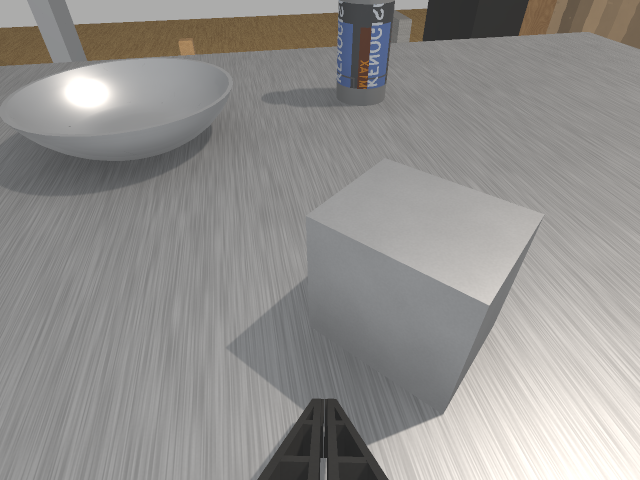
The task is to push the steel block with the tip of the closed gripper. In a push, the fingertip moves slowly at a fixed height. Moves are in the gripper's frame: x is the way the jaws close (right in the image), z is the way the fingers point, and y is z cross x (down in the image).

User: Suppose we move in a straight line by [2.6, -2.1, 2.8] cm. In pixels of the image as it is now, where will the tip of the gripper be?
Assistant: [389, 327]

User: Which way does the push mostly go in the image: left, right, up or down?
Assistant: up

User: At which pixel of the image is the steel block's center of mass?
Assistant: [412, 277]

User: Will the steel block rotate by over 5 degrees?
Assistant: No.

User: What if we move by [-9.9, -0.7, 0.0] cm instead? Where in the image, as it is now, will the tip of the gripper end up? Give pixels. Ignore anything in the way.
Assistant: [27, 388]

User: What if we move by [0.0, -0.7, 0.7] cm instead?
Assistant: [324, 381]

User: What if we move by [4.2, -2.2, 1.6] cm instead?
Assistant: [440, 334]
